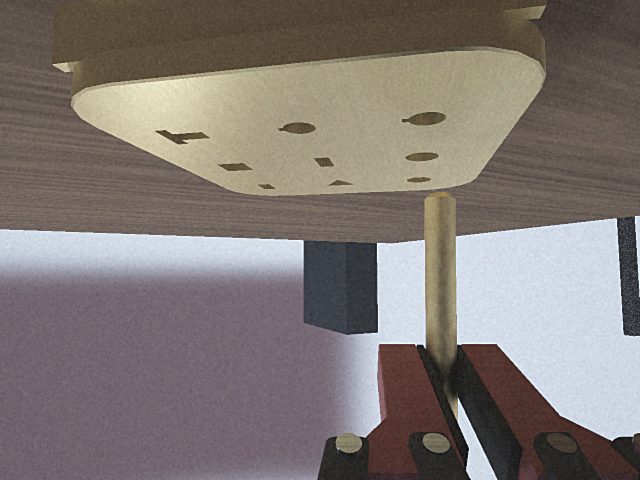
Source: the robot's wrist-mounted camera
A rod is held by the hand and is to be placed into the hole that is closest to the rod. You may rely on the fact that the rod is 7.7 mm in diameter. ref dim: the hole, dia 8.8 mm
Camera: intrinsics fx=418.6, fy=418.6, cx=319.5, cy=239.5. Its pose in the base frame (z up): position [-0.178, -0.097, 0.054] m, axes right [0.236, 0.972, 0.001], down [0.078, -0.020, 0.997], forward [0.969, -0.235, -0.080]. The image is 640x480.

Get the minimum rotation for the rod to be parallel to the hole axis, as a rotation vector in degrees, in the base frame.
[-1, 0, 0]
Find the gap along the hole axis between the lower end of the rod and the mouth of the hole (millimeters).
10.4 mm
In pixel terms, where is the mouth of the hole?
[422, 156]
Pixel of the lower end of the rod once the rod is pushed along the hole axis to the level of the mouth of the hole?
[438, 154]
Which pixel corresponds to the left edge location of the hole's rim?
[405, 158]
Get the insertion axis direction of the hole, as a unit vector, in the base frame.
[0.00, 0.00, -1.00]
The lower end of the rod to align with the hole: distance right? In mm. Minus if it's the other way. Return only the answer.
-4.3
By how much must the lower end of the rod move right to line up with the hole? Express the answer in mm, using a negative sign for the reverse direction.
-4.3
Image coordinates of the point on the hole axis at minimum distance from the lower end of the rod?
[422, 195]
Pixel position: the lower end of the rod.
[439, 193]
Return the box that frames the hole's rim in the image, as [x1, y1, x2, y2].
[405, 152, 438, 161]
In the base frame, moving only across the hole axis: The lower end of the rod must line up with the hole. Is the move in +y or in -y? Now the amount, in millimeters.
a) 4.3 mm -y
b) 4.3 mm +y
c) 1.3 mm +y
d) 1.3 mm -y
a
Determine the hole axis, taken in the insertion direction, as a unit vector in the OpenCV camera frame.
[0.00, -1.00, 0.08]
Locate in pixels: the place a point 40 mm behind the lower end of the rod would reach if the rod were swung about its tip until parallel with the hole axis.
[443, 349]
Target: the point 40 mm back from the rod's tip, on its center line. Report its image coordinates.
[441, 349]
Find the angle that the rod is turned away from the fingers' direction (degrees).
69°
